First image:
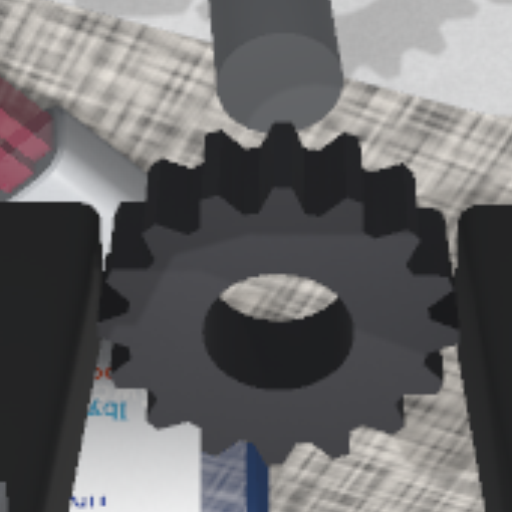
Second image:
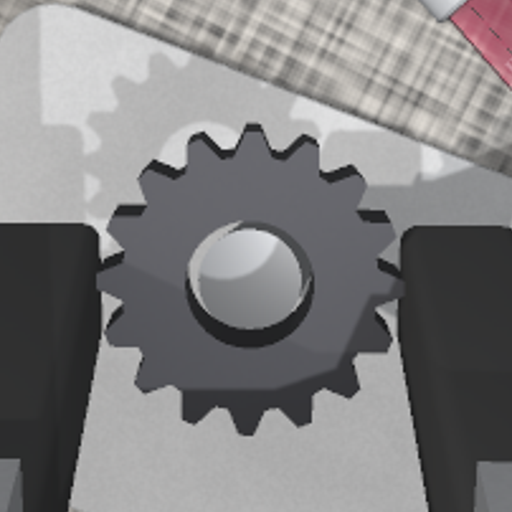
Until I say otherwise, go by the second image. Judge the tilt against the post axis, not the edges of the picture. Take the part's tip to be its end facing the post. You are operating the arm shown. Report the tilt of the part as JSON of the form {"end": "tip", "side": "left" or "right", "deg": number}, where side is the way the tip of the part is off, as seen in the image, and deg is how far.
{"end": "tip", "side": "left", "deg": 5}
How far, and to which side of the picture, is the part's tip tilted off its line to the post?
5° to the left
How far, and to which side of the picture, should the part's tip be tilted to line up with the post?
5° to the right
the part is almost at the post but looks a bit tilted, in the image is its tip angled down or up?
its tip is angled up.
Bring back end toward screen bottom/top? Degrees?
Toward screen top, 4°
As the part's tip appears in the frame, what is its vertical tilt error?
Tip tilted up
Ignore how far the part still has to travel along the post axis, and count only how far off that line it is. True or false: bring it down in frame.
True
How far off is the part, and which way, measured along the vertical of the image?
3.9 mm toward the top
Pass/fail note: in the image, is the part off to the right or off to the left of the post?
Off to the right
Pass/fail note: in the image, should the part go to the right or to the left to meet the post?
To the left
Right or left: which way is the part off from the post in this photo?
It's off to the right.
